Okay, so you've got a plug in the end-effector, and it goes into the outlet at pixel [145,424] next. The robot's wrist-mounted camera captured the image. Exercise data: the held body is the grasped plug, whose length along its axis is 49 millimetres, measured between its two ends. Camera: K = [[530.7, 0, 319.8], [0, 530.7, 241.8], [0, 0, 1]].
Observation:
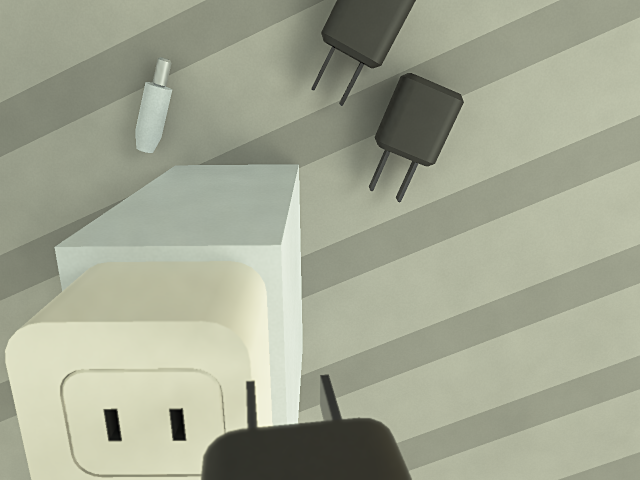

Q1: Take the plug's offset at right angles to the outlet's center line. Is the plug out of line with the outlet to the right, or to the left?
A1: right

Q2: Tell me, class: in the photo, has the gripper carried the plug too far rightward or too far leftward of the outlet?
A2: It has carried it too far rightward.

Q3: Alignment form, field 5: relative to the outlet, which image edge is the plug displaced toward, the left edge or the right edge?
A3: Right edge

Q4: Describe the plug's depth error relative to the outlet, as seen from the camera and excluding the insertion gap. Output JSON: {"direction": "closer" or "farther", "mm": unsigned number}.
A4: {"direction": "closer", "mm": 21}

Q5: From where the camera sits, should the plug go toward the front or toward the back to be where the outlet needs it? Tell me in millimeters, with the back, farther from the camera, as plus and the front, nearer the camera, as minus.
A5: +21 mm

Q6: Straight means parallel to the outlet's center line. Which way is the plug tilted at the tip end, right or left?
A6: Left

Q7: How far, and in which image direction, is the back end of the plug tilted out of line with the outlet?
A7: 8° to the right

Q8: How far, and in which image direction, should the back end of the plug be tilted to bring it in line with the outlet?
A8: 8° to the left

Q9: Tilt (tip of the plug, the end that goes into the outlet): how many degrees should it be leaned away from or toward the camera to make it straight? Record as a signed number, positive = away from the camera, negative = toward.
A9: -3°
